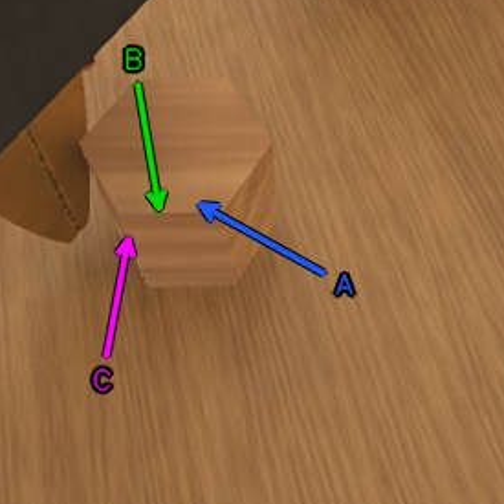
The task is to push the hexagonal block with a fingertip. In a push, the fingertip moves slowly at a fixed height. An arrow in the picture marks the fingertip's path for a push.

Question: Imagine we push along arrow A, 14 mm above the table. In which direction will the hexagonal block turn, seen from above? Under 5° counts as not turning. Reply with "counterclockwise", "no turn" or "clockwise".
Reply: no turn
